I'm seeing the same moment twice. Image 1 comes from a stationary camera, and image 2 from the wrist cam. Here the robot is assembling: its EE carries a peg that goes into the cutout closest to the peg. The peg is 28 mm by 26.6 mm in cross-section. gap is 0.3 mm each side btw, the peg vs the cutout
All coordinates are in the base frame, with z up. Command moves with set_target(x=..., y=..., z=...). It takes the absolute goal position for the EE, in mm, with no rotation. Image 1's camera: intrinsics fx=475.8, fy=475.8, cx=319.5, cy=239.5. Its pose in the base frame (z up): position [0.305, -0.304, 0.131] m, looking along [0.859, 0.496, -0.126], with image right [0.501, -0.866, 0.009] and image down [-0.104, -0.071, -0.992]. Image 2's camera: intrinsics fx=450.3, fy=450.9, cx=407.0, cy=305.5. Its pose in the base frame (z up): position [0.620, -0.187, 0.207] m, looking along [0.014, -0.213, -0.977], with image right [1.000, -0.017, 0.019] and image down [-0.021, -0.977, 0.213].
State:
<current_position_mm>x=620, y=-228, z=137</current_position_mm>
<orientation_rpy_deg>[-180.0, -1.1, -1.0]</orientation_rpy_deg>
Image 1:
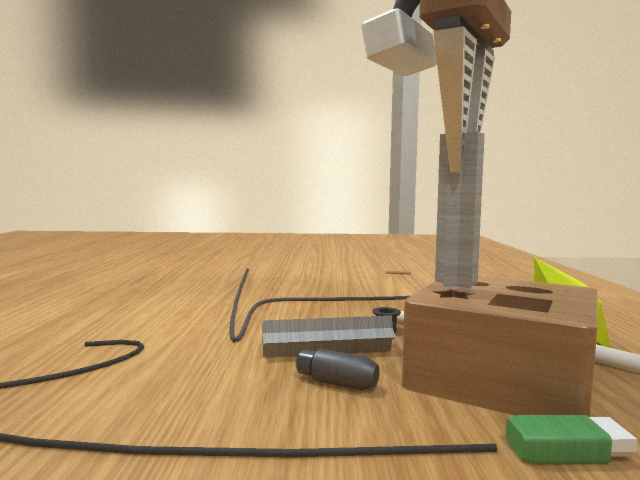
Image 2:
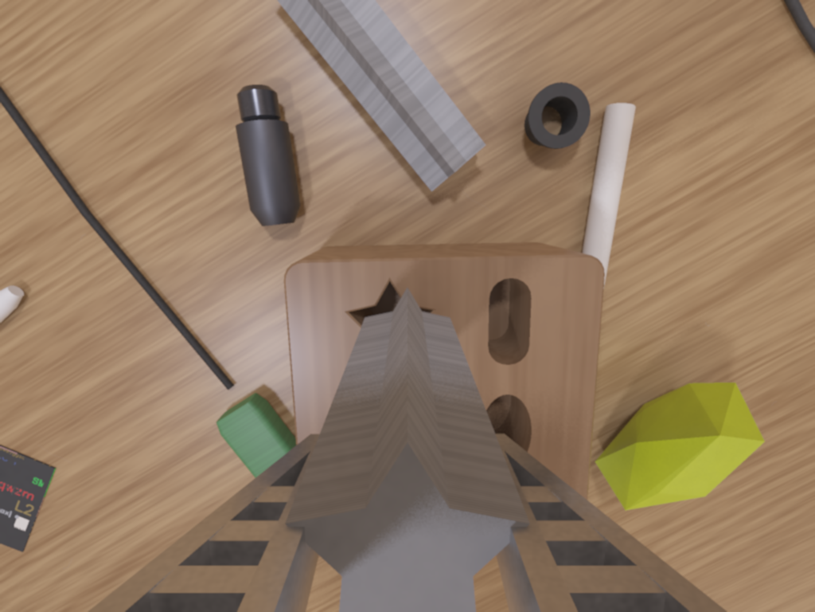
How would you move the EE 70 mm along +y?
set_target(x=620, y=-158, z=137)
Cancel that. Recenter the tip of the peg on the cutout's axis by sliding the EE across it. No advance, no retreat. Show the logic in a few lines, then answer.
Now at x=620, y=-228, z=137
Move by x=-6, y=1, z=0
x: 620 - 6 = 614
y: -228 + 1 = -227
z: 137 + 0 = 137
Answer: set_target(x=614, y=-227, z=137)
